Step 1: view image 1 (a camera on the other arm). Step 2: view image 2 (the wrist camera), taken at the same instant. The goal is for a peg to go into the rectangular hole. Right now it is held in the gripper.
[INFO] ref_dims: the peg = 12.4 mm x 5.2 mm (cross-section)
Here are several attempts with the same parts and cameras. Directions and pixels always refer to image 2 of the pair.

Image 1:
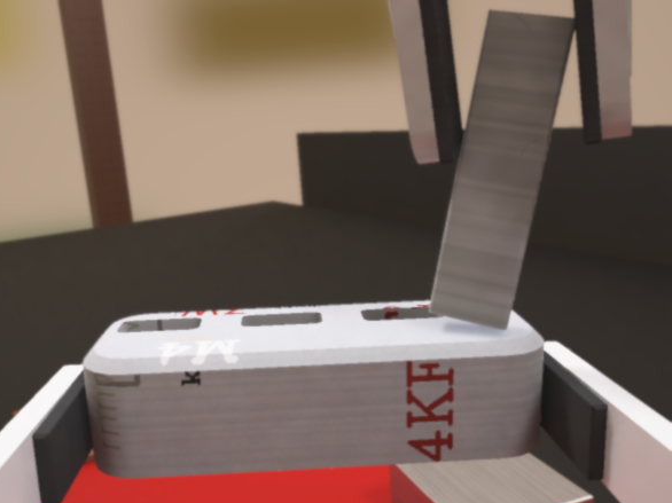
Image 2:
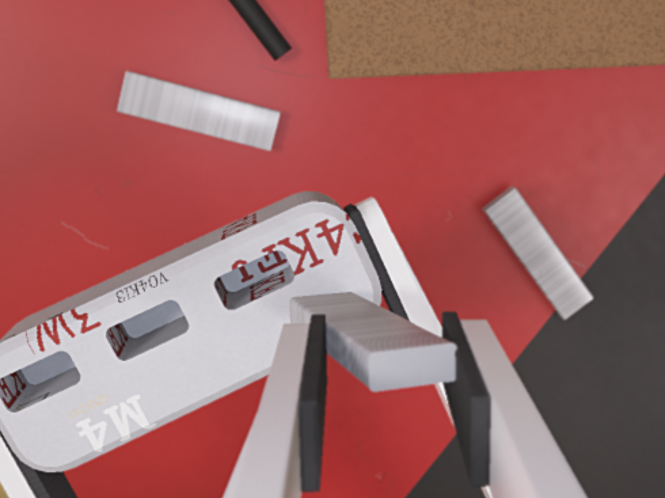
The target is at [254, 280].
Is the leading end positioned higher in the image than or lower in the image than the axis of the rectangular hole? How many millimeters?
5.3 mm lower
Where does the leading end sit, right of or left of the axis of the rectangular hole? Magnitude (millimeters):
12.3 mm right
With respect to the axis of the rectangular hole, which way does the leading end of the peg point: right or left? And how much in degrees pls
9.7° left
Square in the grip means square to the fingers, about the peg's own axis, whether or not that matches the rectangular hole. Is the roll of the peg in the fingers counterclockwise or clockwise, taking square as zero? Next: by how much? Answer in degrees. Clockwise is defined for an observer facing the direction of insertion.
1.2° counterclockwise
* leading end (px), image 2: [322, 308]
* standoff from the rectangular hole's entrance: 1.8 mm

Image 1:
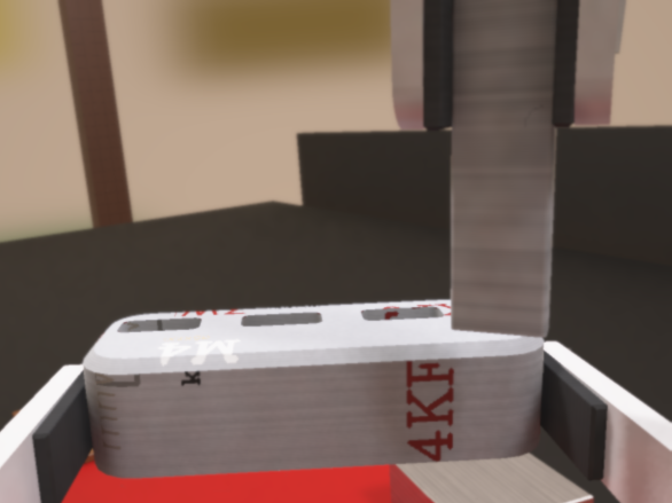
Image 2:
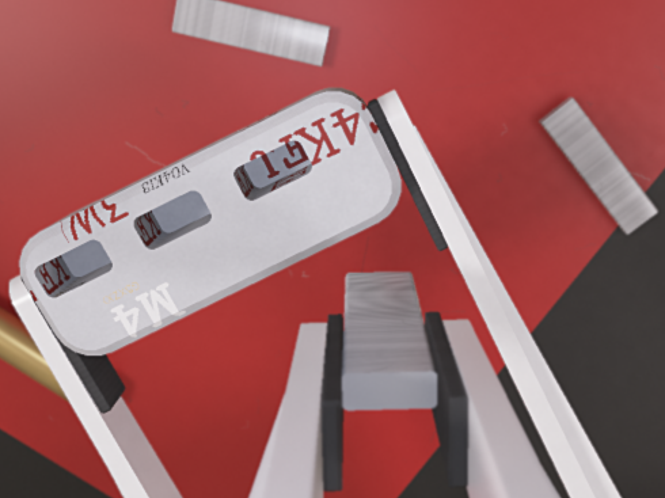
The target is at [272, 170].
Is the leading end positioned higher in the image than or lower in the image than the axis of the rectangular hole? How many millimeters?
20.9 mm lower
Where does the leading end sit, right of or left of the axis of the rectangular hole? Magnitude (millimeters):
19.6 mm right
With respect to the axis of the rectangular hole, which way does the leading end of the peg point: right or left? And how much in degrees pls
0.3° right
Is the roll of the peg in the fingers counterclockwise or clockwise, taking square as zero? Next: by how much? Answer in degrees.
0.0°
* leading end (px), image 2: [379, 285]
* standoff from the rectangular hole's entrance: 5.8 mm

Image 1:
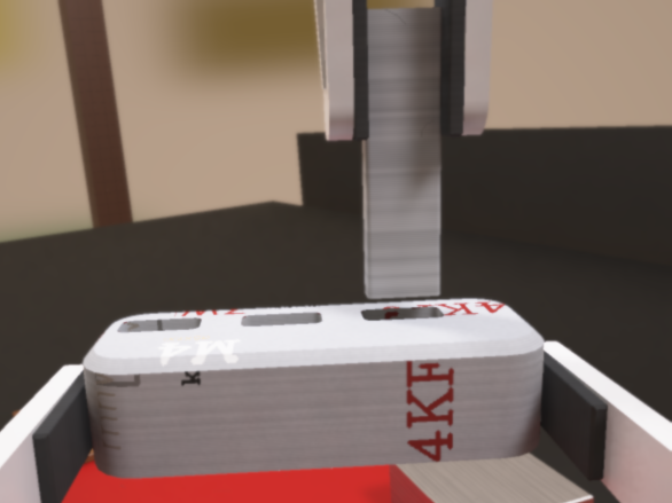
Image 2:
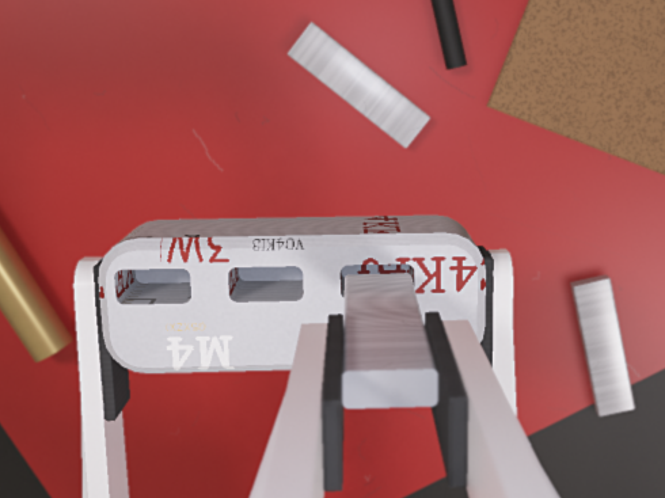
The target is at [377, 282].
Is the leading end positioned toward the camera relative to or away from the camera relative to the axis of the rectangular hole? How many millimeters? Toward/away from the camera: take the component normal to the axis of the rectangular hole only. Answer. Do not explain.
0.0 mm
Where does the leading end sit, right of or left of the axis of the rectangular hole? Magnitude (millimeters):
0.0 mm
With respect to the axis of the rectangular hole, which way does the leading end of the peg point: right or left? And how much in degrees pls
0.0°
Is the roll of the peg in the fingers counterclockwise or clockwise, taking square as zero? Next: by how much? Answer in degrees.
0.0°
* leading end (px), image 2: [378, 287]
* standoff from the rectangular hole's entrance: 3.7 mm

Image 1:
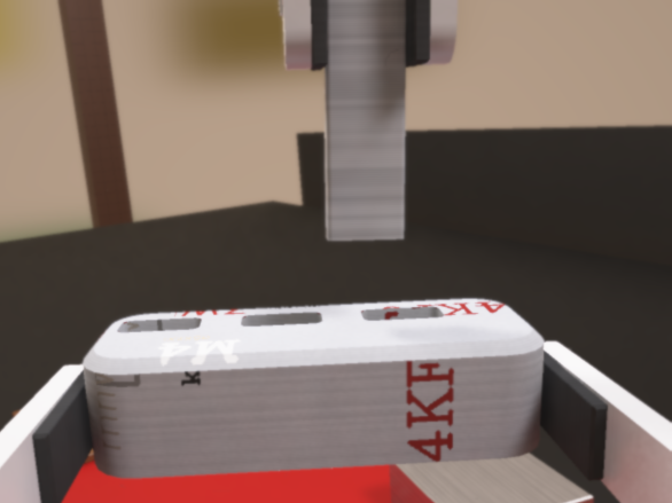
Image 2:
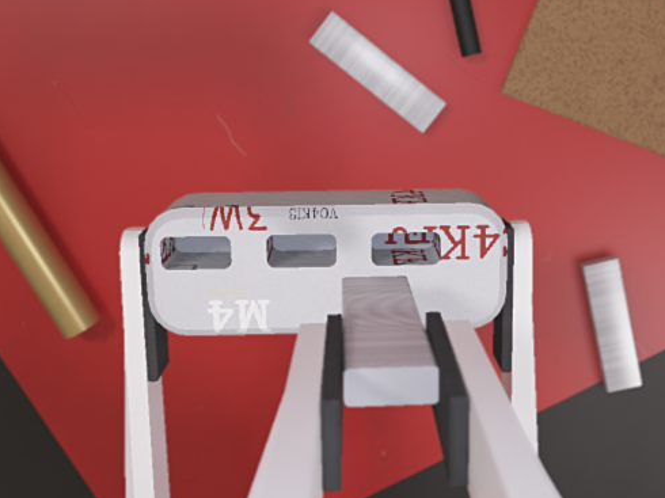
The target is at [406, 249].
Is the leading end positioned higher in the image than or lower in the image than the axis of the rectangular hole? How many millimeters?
4.1 mm lower
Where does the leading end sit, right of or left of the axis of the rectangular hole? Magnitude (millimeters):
6.8 mm left
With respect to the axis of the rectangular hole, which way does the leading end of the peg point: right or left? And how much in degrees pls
1.1° left
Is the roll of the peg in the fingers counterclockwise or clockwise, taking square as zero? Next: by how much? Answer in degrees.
0.0°
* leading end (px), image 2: [374, 289]
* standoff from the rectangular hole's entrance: 14.7 mm

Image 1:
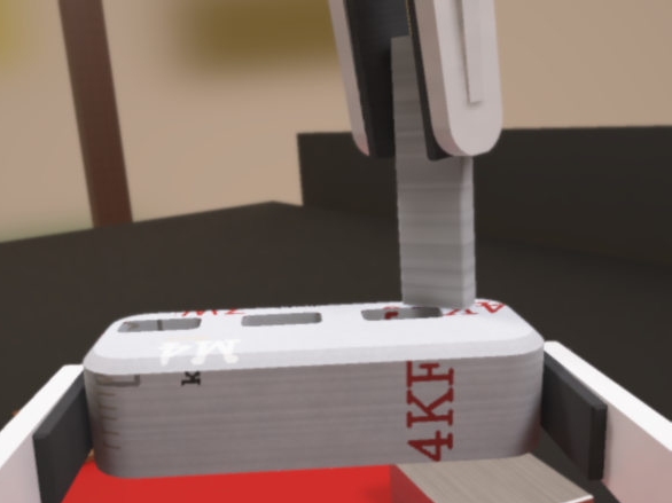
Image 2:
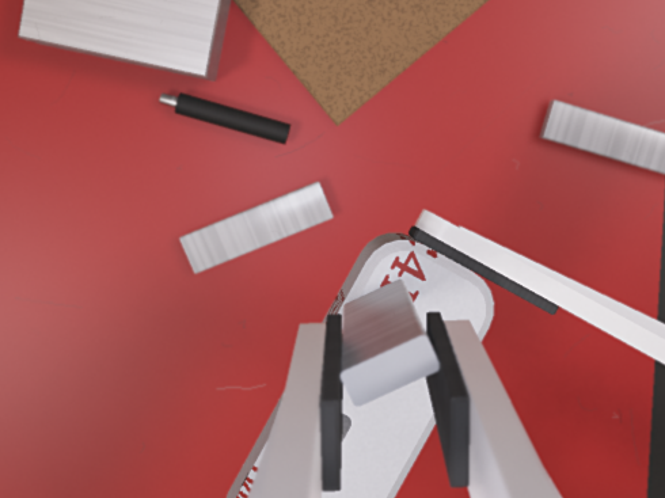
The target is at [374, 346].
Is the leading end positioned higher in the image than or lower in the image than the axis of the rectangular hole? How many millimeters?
8.1 mm higher
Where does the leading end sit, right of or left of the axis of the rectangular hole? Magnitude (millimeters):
0.5 mm right
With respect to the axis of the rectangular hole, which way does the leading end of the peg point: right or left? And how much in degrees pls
2.5° right
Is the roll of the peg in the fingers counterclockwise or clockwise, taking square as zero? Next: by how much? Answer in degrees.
23.7° counterclockwise
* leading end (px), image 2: [377, 303]
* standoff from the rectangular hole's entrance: 0.4 mm
